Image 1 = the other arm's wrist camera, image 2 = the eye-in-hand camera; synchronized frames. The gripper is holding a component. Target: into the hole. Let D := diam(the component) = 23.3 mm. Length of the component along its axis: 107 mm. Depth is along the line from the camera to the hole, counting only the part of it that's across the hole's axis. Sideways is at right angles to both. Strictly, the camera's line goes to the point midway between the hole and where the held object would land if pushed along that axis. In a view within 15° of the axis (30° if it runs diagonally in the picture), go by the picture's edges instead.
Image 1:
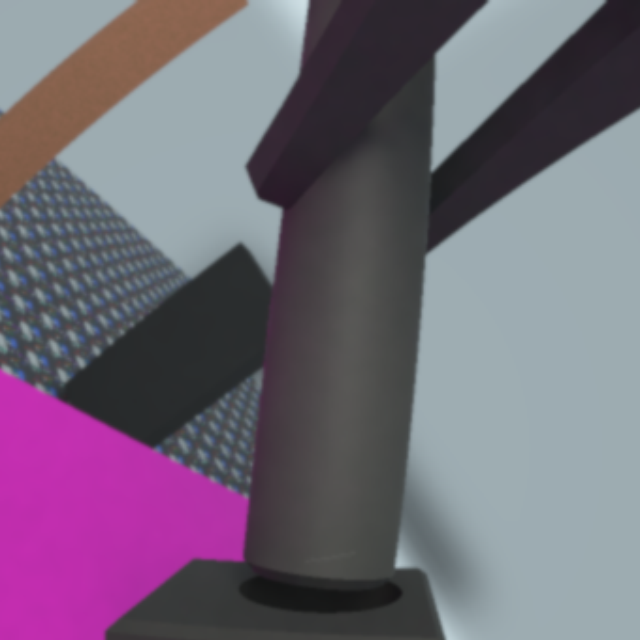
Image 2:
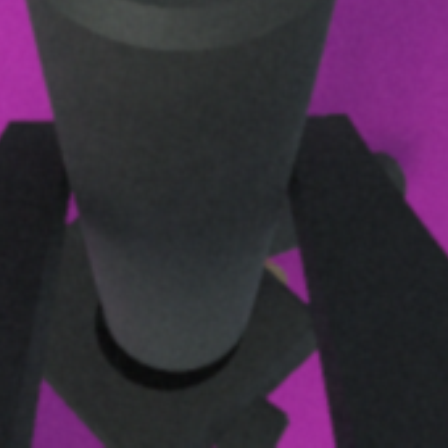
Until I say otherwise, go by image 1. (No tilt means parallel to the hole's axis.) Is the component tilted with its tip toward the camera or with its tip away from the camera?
It's tilted 4.7° with its tip toward the camera.

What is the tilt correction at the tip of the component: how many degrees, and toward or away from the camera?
4.7° away from the camera

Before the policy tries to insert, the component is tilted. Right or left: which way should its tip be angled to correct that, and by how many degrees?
Right, 5.0 degrees

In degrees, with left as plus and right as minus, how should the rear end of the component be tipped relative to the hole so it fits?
+5.0°

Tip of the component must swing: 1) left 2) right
2

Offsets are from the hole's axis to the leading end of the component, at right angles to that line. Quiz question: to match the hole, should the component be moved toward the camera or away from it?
Toward it

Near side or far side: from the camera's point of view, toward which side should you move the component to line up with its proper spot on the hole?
Near side
